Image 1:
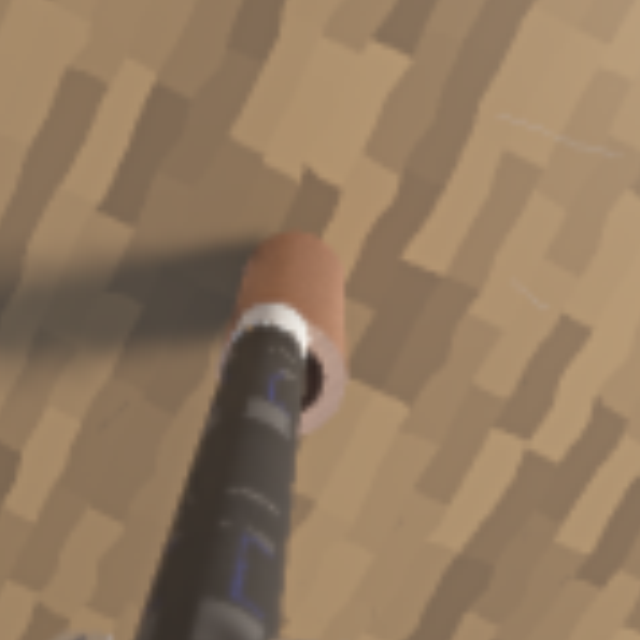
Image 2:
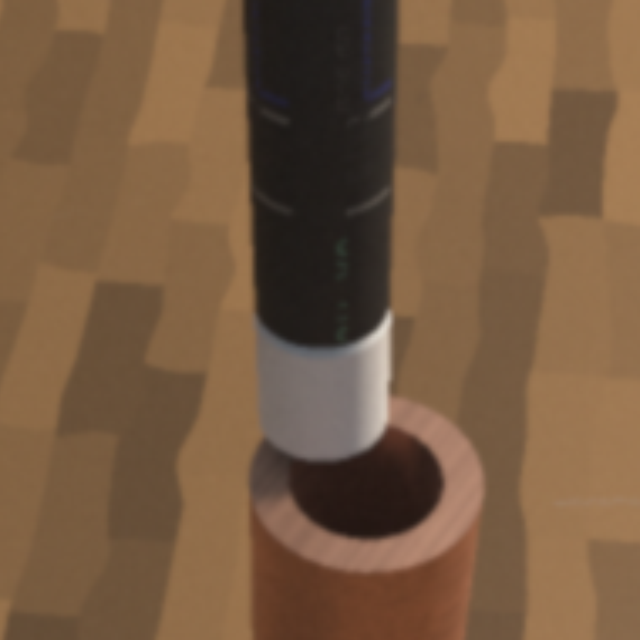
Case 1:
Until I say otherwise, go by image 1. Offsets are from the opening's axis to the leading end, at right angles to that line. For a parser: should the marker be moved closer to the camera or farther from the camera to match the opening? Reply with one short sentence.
It should be moved farther from the camera.

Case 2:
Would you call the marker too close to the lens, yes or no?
Yes

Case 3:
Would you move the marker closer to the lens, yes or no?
No

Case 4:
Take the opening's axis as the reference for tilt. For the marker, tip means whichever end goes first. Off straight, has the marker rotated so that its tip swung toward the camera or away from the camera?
Away from the camera

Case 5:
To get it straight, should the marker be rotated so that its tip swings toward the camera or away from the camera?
Toward the camera

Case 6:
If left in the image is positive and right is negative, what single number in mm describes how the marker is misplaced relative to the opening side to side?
+2.4 mm

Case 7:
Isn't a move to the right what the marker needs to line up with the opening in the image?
Yes
